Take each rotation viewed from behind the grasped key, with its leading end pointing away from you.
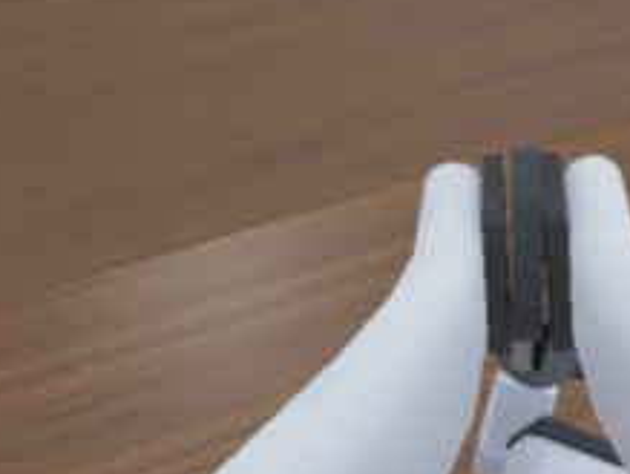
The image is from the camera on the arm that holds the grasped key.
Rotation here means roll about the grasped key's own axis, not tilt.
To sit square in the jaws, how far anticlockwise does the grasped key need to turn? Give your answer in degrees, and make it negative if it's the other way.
2.5
